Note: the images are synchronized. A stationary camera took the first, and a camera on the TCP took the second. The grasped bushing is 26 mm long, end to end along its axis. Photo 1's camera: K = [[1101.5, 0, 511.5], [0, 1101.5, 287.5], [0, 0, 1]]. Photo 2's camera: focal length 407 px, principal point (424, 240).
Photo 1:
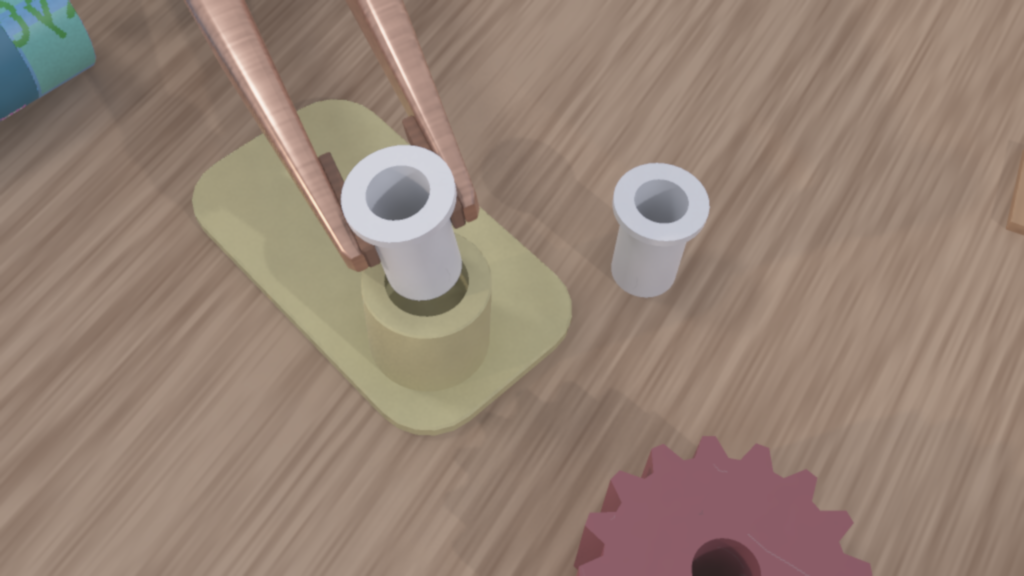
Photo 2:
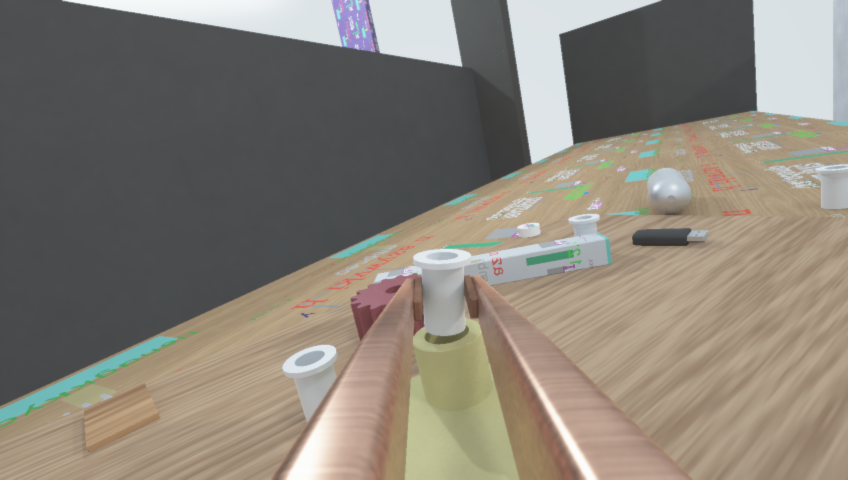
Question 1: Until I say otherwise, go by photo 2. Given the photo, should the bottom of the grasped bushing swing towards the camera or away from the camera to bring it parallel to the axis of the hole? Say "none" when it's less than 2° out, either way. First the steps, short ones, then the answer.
If it were straight, the grasped bushing would be seen about 66° from end-on
It's seen about 66° from end-on
Its top leans 66 - 66 = 0°
Answer: none

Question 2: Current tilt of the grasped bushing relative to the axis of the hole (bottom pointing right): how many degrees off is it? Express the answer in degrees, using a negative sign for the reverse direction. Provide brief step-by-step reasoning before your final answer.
Bottom at (444, 326)
20 mm back along its center line: (442, 272)
If it were straight, that would be at (433, 273)
The difference has a component of 9.1 px right
At about 2.92 px/mm, that's 9.1 / 2.92 = 3.1 mm
Its top leans asin(3.1 / 20) = 9° that way, so its bottom points left
Answer: -9

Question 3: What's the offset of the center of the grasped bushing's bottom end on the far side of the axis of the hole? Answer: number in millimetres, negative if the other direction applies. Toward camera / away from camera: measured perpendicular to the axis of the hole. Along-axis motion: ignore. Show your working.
Photo 2: bottom at (444, 326), hole at (446, 333)
Photo 1: bottom at (424, 266), hole at (426, 280)
Let g be the gap along the axis, d the offset away from photo 2's camera, and s the offset to the right in photo 2
s ≈ -0.1 mm
In photo 2 it looks 2.2 mm out along the axis: 0.91 g + 0.42 d = 2.2
In photo 1 it looks 2.6 mm out along the axis: 0.53 g - 0.78 d - 0.33 s = 2.6
Solving: g = 3.0 mm, d = -1.3 mm
Answer: -1.3
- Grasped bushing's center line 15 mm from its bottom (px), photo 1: (409, 225)
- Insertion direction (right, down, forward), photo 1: [-0.04, 0.53, 0.85]
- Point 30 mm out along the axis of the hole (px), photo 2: (429, 253)
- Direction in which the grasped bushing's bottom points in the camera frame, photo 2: [0.05, 0.98, 0.21]
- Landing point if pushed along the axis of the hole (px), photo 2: (446, 334)
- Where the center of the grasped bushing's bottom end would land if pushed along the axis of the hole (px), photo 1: (424, 275)

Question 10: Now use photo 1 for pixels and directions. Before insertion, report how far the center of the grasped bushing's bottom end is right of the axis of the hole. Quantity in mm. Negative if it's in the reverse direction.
-0.4

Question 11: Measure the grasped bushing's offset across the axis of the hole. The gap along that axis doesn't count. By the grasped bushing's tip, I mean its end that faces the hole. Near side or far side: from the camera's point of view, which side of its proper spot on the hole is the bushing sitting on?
Far side

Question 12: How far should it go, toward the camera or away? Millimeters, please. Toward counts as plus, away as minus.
+1.2 mm
